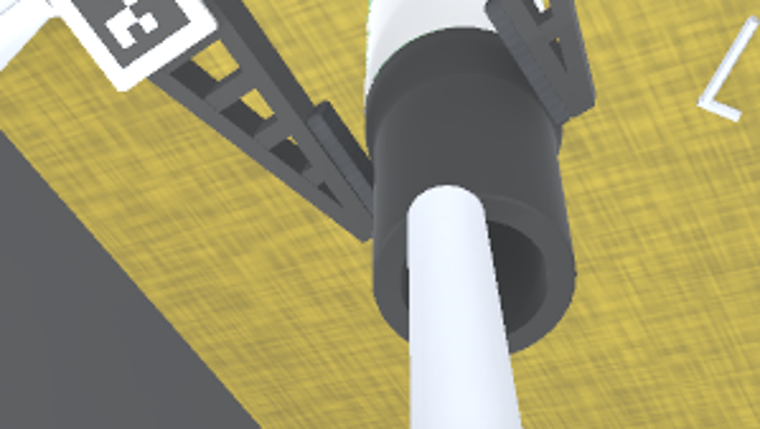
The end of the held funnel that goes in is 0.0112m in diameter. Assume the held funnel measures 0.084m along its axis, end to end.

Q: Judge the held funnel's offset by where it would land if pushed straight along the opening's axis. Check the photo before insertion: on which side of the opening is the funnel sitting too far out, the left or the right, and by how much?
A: The left, 2.9 mm

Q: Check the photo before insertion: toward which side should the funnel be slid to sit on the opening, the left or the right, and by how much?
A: The right, 2.9 mm

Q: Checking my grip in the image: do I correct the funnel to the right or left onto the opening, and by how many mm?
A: Right, 2.9 mm

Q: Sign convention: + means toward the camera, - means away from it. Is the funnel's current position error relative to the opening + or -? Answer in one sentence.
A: The error is +.

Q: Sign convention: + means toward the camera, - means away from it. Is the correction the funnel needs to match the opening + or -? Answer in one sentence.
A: The correction is -.

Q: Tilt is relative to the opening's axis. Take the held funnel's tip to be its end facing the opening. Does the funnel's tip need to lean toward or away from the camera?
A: It needs to lean away from the camera.

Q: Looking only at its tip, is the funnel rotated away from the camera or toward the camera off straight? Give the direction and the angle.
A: Toward the camera, 2°

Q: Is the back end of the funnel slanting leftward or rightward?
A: It slants rightward.

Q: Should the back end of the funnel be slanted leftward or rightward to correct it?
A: It should be slanted leftward.

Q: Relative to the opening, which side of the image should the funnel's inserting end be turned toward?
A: Right
